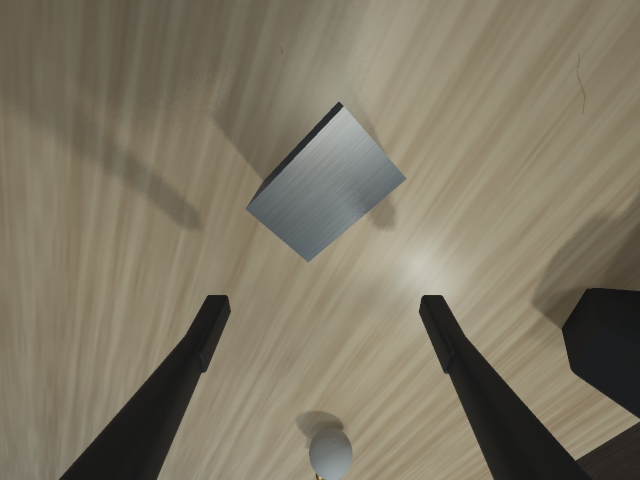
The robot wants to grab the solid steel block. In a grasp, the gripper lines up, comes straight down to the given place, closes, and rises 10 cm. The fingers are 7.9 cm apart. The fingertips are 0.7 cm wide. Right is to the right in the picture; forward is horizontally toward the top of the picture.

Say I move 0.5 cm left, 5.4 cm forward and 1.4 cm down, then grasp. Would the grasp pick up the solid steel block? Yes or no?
Yes
